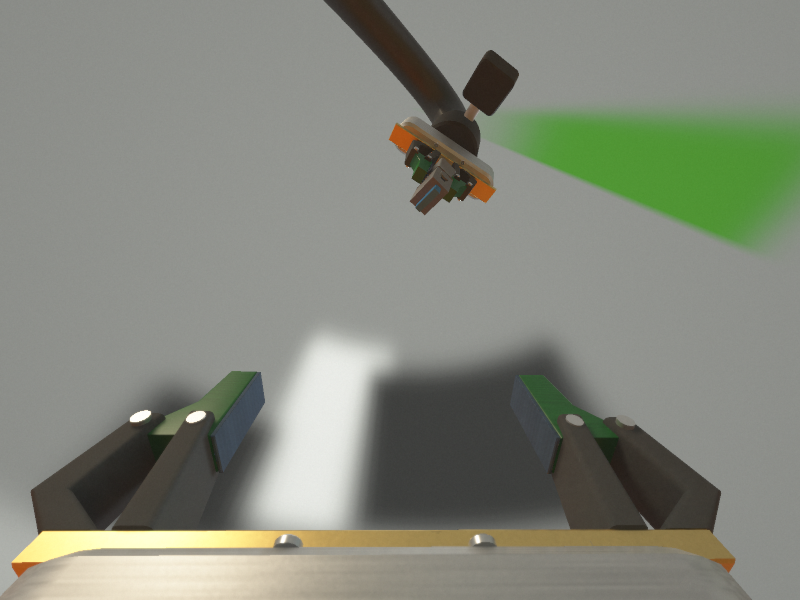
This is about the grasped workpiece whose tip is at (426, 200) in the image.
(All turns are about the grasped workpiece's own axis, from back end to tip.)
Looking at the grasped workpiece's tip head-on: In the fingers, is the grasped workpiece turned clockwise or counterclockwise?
clockwise
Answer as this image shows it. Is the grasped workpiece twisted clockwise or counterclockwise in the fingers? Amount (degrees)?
12° clockwise
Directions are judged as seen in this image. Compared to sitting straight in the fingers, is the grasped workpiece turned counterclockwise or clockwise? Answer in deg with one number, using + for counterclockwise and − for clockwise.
-12
